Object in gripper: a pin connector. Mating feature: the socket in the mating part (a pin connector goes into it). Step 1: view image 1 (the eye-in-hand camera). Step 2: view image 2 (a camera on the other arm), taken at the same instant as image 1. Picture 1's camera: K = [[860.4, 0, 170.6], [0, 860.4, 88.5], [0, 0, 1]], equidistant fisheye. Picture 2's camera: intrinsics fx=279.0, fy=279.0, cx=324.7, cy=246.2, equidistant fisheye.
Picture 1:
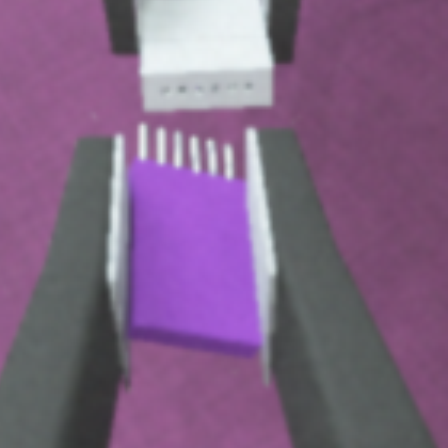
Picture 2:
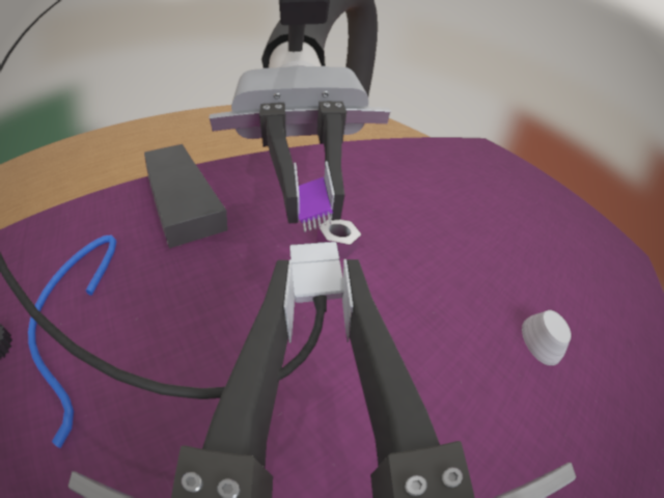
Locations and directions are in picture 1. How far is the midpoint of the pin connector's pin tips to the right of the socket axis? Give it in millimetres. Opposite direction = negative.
-4

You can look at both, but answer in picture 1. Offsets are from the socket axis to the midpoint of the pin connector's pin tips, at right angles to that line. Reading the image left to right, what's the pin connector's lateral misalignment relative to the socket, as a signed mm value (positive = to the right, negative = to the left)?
-4 mm

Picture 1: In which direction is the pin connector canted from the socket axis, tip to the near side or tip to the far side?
Near side

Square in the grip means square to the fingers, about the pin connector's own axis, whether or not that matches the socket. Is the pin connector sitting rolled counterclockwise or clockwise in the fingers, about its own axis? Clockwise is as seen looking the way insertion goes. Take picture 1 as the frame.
Clockwise

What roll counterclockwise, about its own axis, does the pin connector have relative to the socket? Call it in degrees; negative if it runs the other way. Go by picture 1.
-22

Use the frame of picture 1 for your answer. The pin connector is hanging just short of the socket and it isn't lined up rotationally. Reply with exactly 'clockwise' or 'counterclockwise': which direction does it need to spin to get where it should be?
counterclockwise
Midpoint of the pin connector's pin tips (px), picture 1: (186, 137)
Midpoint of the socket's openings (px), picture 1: (207, 89)
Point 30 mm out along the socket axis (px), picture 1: (218, 226)
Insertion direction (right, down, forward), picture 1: [-0.01, -0.58, 0.81]
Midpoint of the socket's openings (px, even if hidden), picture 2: (313, 248)
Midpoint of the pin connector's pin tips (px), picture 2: (317, 227)
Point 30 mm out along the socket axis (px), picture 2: (306, 200)
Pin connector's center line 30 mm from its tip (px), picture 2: (311, 188)
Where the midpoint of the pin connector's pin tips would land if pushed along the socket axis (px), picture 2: (320, 247)
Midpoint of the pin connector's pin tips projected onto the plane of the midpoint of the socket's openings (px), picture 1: (184, 90)

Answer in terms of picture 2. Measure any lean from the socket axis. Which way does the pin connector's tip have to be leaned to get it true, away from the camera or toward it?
Away

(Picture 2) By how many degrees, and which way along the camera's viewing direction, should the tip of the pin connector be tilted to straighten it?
6° away from the camera
